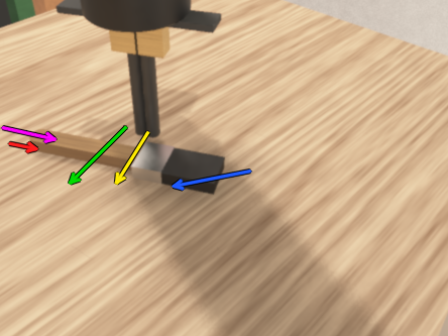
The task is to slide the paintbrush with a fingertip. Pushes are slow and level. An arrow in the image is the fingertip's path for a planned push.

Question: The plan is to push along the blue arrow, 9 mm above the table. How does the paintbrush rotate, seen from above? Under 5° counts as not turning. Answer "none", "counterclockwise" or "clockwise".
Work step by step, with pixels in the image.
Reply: The push goes from [249, 171] to [173, 186].
In the image, it goes mostly left.
The center of mass is at [135, 158].
The push's line passes below the center of mass.
Pushing left, below the center of mass, turns it clockwise.
Answer: clockwise
